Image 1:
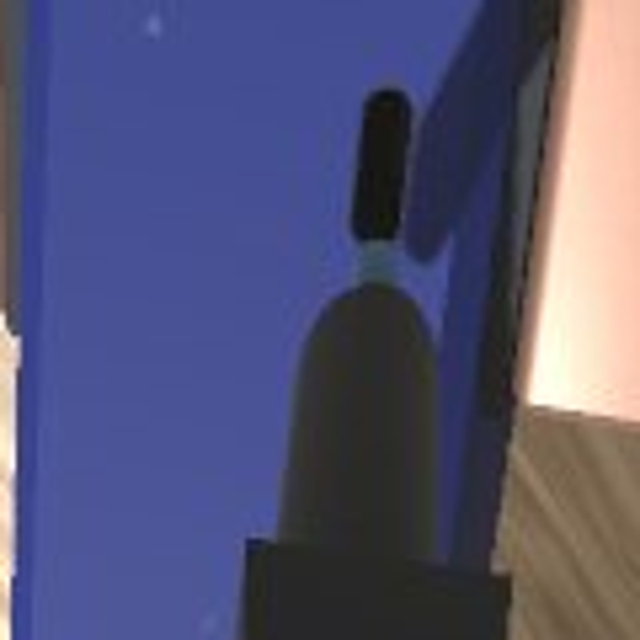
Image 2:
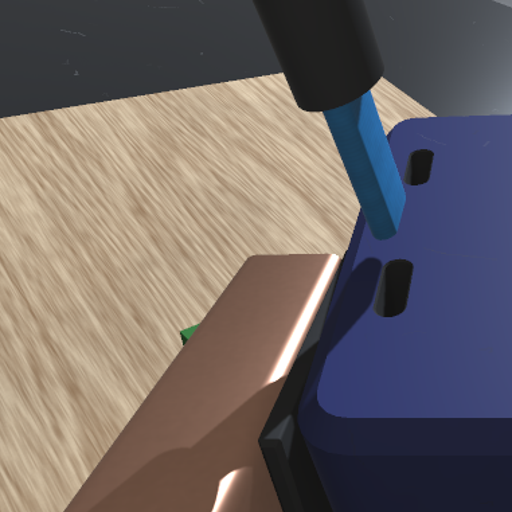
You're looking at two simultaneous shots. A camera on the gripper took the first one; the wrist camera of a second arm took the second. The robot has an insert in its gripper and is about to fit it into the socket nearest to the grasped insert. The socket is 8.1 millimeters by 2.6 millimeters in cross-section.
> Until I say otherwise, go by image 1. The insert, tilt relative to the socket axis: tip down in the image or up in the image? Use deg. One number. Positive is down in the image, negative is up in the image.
-0.2
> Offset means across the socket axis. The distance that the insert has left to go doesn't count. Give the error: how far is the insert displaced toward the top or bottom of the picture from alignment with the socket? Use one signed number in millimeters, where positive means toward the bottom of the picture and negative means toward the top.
+6.6 mm
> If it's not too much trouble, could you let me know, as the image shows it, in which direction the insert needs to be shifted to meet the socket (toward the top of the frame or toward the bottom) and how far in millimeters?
Toward the top of the frame, 6.6 mm
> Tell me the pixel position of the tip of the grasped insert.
(370, 312)
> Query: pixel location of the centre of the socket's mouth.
(382, 169)
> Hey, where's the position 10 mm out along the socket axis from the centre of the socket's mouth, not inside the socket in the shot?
(345, 216)
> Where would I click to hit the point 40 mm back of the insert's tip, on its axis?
(354, 597)
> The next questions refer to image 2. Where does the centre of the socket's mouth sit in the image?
(394, 286)
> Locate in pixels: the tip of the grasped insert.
(390, 216)
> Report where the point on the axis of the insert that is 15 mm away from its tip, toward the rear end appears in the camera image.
(328, 50)
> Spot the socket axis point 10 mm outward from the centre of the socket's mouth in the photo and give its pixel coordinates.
(375, 185)
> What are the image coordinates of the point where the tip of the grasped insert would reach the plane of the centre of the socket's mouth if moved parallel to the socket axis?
(395, 244)
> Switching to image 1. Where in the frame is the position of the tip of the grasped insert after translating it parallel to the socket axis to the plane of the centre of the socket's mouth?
(381, 296)
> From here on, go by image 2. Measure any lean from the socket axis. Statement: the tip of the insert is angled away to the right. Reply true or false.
true
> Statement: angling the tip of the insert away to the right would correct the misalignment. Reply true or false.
false
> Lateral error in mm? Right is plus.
0.8 mm
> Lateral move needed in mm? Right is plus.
-0.8 mm
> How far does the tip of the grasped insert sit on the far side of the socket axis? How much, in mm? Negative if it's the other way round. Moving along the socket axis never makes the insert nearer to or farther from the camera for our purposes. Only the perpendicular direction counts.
6.6
